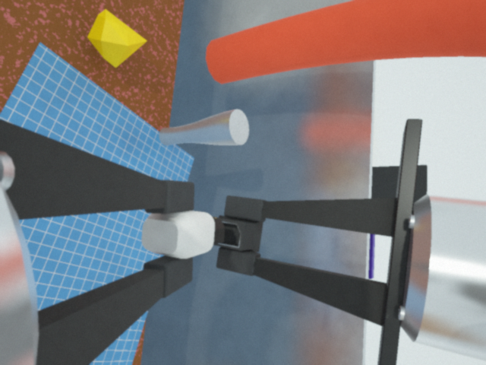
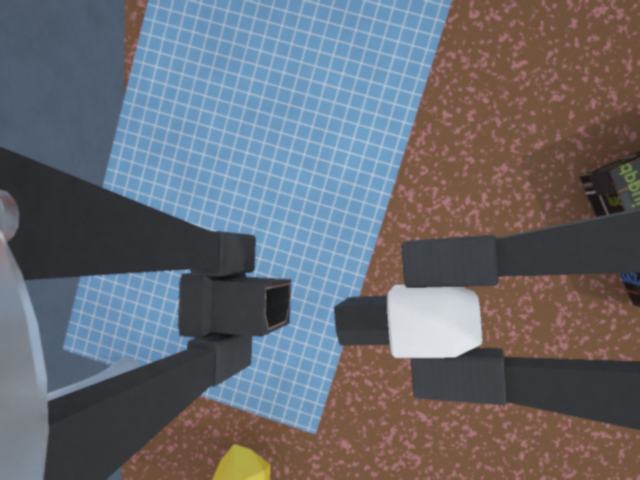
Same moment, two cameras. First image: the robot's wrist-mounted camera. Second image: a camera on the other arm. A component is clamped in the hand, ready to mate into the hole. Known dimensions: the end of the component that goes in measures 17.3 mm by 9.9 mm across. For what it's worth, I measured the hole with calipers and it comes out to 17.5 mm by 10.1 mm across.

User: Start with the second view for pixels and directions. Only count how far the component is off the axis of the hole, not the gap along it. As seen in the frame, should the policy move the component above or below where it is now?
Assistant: Above
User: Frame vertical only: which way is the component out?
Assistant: Toward the bottom
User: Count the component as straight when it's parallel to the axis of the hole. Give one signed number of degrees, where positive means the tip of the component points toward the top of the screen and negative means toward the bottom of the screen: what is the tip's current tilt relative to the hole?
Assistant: -6
